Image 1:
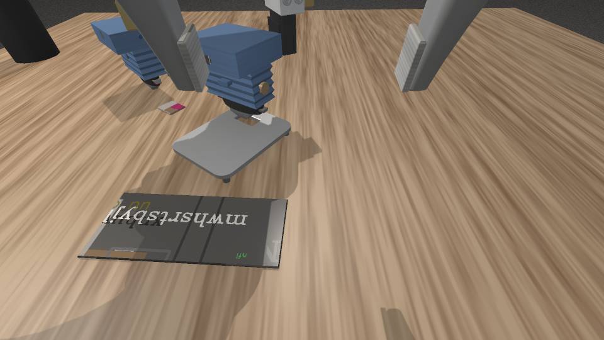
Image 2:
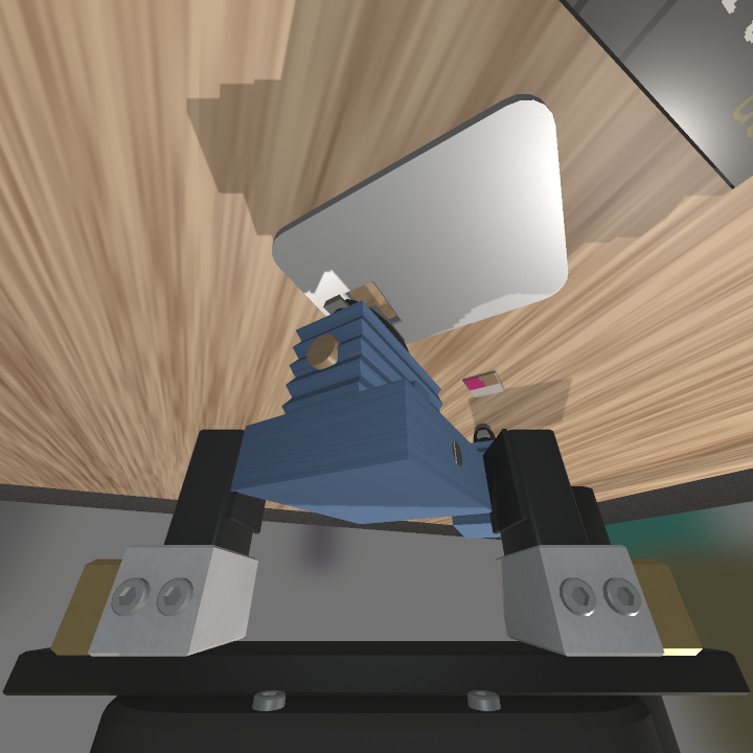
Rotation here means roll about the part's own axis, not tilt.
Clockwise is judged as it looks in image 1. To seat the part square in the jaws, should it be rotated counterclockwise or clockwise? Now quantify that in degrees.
clockwise, 32 deg

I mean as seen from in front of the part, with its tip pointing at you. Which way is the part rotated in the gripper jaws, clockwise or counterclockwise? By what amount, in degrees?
clockwise, 32 deg
